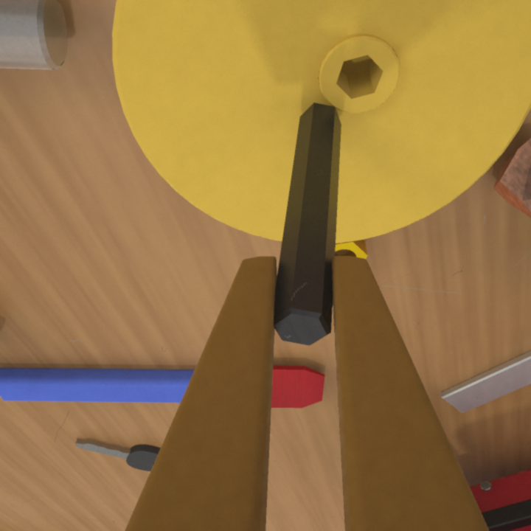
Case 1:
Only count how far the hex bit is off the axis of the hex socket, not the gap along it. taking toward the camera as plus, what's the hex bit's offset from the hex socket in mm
-7.2 mm
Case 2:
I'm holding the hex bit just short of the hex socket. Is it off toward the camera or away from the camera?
It's off away from the camera.
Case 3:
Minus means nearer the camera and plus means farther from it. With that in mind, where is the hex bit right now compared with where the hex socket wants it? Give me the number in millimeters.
+7.2 mm
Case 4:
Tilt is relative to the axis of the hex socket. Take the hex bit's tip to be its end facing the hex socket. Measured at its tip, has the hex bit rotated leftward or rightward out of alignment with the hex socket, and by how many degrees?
Rightward, 7°
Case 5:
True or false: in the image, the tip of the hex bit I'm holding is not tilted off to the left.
True
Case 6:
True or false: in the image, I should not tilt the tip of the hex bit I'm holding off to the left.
False
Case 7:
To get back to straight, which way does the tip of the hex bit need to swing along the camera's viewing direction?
Away from the camera
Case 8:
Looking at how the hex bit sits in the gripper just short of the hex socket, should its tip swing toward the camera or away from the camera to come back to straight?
Its tip should swing 2° away from the camera.
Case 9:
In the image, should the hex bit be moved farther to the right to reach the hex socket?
Yes
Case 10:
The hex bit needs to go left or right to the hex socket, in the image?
Right
